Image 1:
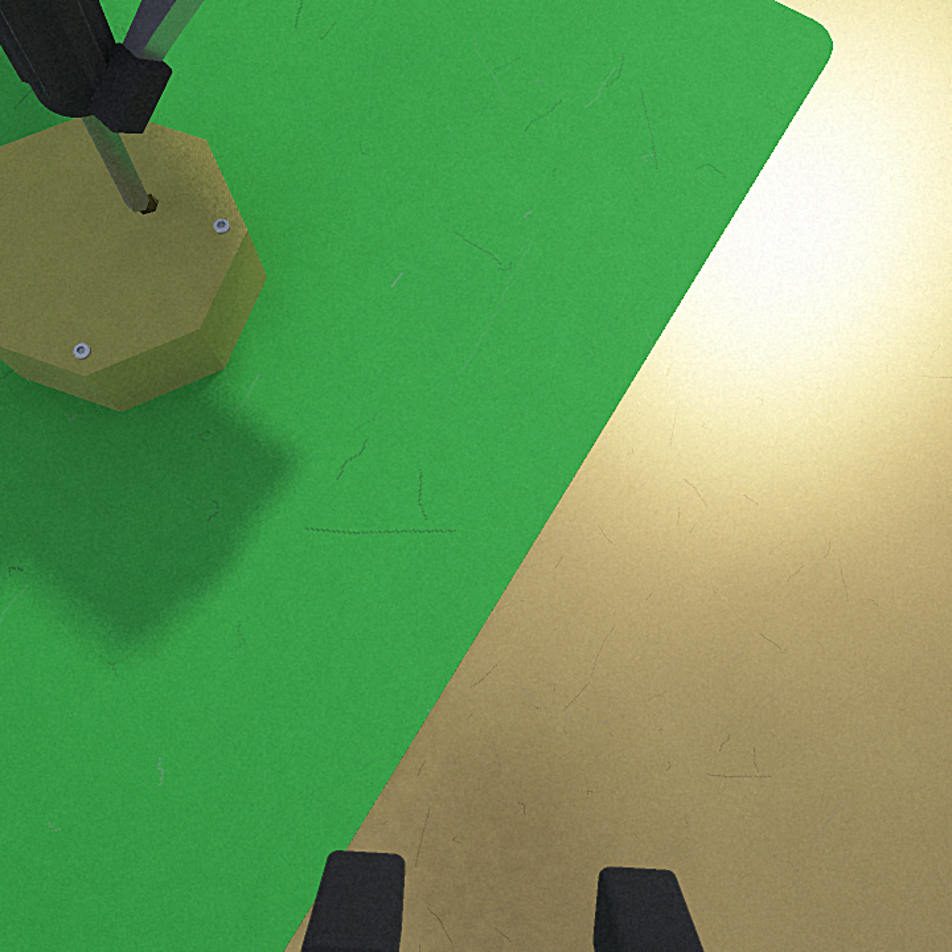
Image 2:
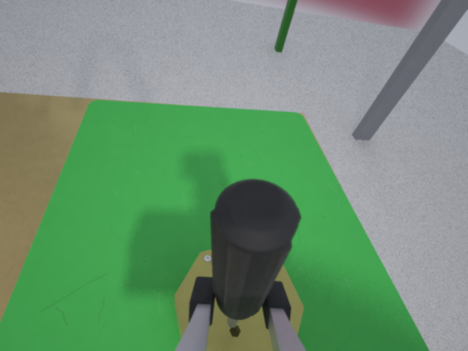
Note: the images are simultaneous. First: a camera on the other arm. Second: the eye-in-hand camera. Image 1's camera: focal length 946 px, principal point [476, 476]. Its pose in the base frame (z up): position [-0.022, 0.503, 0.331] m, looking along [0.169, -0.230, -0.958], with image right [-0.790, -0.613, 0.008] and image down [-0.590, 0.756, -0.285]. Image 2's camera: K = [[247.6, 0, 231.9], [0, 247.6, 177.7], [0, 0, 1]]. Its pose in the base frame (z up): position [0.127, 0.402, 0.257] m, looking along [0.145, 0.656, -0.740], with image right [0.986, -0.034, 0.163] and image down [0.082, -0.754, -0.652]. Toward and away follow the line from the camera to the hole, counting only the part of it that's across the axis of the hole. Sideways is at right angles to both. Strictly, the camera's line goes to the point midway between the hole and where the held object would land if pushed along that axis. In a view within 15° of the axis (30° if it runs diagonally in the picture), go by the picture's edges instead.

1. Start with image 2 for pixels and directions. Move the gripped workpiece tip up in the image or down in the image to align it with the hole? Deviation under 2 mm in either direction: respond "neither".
down
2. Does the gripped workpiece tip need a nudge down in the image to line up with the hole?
yes
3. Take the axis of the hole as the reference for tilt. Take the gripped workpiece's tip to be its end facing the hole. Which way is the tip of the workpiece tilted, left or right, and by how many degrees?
Right, 7 degrees
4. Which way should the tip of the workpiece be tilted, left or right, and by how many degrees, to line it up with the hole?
Left, 7 degrees
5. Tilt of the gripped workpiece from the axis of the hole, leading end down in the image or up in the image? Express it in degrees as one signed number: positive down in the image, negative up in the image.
0
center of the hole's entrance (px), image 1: [146, 204]
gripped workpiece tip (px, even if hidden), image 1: [138, 202]
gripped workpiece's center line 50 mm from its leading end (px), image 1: [90, 104]
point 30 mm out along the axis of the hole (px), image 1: [112, 144]
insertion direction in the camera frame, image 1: [-0.01, 0.29, 0.96]
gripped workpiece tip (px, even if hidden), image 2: [232, 322]
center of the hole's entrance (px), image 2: [235, 330]
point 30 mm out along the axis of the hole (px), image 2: [244, 320]
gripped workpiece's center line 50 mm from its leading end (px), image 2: [237, 300]
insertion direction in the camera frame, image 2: [-0.16, 0.65, 0.74]
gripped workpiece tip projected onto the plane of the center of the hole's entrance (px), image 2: [230, 324]
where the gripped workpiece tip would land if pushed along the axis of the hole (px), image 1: [146, 217]
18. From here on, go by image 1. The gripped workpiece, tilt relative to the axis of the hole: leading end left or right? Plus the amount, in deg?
left, 3°
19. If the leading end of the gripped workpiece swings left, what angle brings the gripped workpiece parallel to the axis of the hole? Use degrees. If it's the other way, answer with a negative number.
-3
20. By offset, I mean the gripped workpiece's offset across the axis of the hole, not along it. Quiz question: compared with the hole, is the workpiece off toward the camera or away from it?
Toward it
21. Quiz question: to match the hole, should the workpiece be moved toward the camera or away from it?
Away from it
